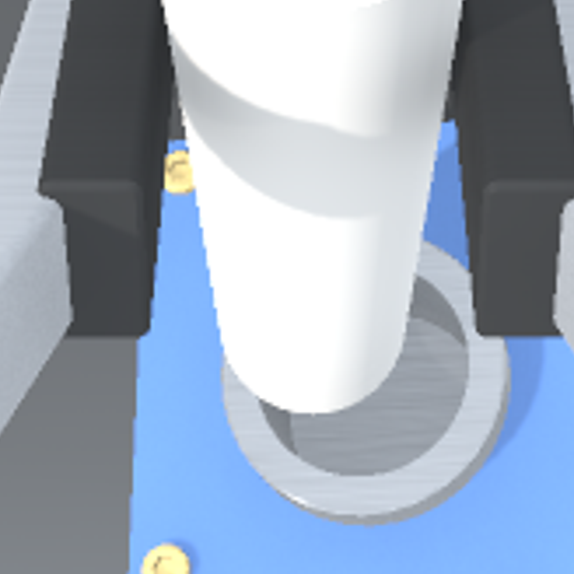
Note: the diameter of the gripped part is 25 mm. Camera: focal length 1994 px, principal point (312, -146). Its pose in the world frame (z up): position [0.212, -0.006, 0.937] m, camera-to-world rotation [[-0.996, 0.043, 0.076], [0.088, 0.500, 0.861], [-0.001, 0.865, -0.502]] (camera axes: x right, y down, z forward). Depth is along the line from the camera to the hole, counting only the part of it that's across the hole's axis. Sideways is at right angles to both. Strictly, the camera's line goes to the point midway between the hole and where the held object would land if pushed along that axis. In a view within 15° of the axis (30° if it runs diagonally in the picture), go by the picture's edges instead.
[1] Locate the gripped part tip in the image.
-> (312, 319)

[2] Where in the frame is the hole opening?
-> (361, 365)

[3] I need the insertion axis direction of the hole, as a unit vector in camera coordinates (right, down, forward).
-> [0.18, 0.49, 0.85]

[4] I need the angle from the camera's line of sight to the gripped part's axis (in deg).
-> 14°

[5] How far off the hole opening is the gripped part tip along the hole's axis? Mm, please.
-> 8.1 mm

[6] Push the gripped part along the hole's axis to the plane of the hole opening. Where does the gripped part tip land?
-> (323, 336)

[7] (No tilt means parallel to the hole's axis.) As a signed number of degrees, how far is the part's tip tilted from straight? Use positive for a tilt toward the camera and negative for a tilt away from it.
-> -8°

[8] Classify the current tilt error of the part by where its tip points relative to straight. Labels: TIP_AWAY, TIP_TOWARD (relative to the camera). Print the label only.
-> TIP_AWAY

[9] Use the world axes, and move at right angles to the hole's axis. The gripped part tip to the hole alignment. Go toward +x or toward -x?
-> -x

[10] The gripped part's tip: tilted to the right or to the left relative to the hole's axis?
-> Left

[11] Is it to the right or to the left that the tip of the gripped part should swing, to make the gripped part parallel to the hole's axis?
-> Right

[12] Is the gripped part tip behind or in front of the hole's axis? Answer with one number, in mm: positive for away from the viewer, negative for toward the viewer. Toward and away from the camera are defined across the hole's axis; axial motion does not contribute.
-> 6.4

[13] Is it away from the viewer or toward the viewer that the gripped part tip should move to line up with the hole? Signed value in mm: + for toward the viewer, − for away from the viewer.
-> 6.4

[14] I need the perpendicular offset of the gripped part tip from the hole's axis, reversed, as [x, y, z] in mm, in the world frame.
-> [-5.2, -0.5, 4.4]

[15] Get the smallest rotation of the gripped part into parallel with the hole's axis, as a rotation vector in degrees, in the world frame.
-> [3, 0, 10]

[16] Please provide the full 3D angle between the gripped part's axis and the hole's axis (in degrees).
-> 11°
